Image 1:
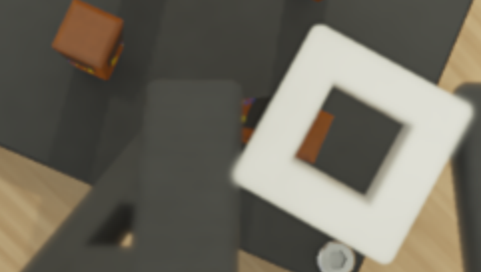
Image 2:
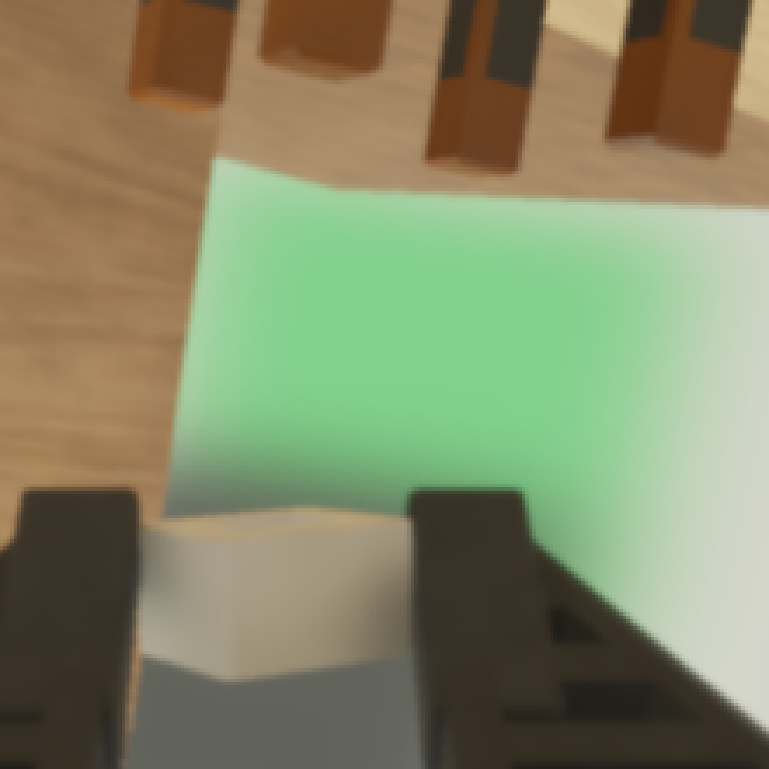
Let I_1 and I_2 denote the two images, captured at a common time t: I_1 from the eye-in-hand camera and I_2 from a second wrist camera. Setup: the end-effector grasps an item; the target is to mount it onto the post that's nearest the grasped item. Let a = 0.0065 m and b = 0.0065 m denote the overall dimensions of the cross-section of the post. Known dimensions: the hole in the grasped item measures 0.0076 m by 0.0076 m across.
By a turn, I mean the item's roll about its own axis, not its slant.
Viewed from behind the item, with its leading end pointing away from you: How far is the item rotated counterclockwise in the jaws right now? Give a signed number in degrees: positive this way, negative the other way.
-28
